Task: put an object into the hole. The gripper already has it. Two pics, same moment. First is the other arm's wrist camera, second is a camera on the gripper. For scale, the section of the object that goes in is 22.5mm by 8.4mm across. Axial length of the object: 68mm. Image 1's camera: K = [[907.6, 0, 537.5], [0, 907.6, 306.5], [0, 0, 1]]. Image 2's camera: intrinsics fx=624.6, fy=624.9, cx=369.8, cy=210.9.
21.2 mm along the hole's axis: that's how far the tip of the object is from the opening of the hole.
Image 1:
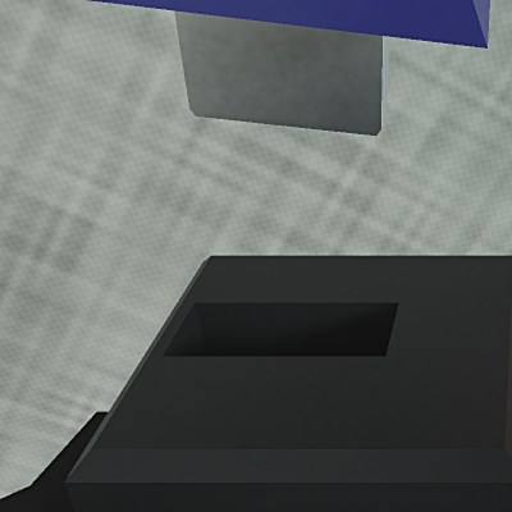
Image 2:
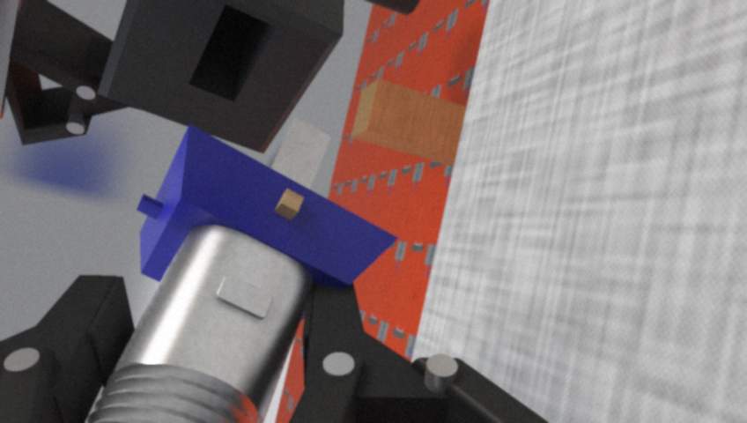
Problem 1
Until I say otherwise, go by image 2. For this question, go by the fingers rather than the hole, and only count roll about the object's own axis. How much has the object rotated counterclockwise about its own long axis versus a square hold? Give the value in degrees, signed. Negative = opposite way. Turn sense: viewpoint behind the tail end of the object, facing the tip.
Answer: -27
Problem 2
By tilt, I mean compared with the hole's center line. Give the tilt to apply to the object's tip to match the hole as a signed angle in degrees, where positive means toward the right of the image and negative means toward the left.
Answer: -15°
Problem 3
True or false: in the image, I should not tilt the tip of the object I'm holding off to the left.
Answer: False
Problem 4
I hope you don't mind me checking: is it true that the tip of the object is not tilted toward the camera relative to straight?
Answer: No
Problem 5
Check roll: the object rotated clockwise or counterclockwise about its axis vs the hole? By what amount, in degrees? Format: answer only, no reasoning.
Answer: 1° counterclockwise
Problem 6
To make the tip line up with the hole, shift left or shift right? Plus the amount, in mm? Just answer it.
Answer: 16.8 mm left
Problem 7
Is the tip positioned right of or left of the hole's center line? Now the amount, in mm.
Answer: 16.8 mm right
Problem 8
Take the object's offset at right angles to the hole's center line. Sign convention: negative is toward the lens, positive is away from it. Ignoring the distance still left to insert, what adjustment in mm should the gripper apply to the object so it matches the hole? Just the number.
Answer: -5.0
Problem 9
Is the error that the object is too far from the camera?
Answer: Yes
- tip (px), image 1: [293, 107]
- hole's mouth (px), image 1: [285, 328]
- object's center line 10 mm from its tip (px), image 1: [288, 34]
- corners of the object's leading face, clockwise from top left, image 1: [212, 80], [383, 99], [376, 136], [196, 116]
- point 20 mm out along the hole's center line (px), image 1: [258, 175]
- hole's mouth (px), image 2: [230, 56]
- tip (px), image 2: [293, 151]
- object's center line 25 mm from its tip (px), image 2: [252, 243]
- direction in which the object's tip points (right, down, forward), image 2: [0.26, -0.78, 0.57]
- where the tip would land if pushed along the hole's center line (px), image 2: [299, 86]
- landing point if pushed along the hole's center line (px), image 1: [315, 256]
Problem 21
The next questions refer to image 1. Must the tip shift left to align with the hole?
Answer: yes
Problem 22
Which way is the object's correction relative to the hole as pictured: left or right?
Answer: Left
